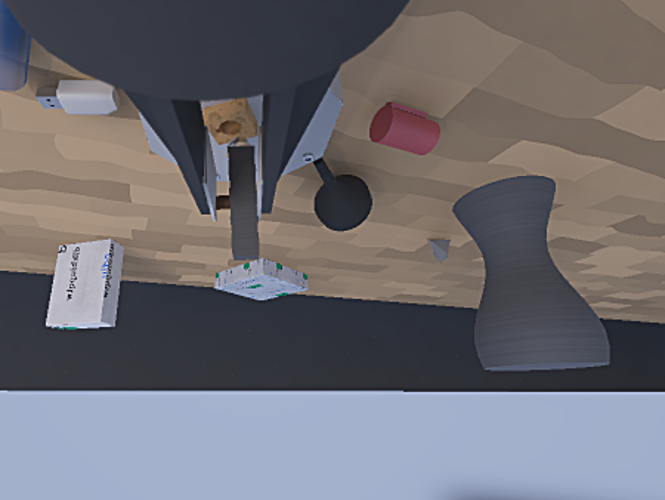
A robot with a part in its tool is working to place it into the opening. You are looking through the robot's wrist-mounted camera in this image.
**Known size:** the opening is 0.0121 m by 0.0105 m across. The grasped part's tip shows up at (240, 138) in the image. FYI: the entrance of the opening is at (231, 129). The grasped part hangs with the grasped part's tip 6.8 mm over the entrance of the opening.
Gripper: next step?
Swing the part's back end 3 degrees left and 12 degrees closer to the camera, pivoting on its tip. Turn it 19 degrees counterclockwise, as seen from its back end. Shift the part 5 mm left and 2 mm farther from the camera. Then guide it straight in.
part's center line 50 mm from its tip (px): (245, 244)
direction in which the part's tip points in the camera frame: [-0.05, -0.99, 0.11]
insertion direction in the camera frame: [0.00, -0.95, 0.32]
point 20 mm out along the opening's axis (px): (230, 164)
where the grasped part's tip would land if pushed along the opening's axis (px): (240, 126)
